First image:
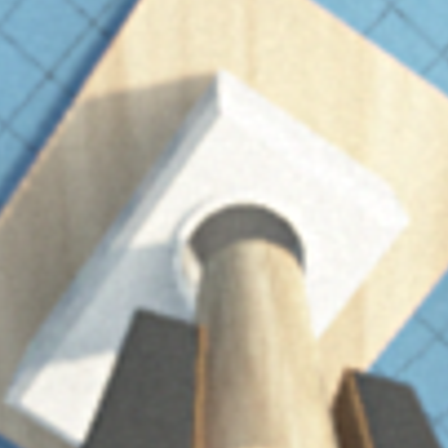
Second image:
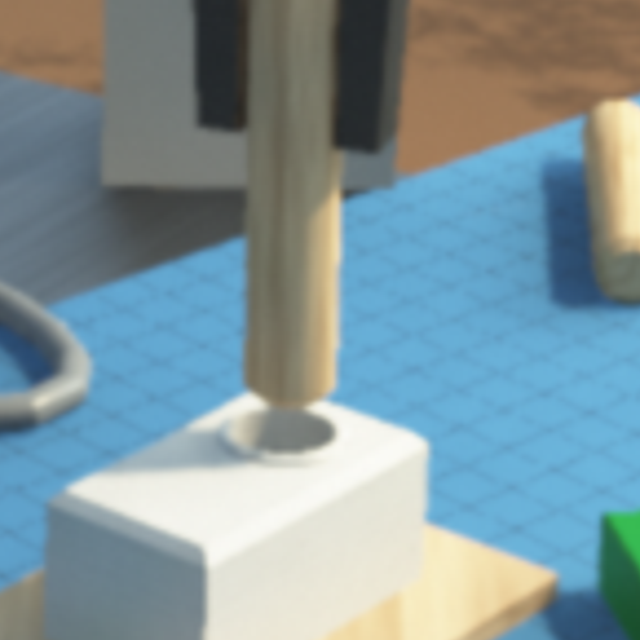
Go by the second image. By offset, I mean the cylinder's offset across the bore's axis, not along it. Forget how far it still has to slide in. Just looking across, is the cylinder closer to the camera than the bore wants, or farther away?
closer
